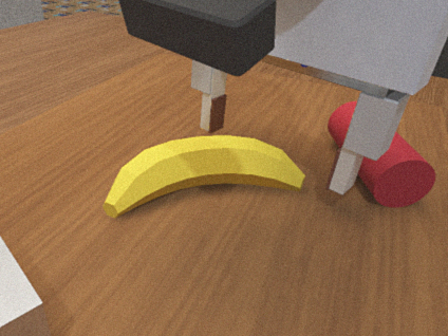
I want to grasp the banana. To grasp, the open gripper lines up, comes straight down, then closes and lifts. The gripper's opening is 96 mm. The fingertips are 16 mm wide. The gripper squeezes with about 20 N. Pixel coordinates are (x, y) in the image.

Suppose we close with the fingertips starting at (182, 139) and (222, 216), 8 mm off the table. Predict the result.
It's held firmly, and lifts cleanly.
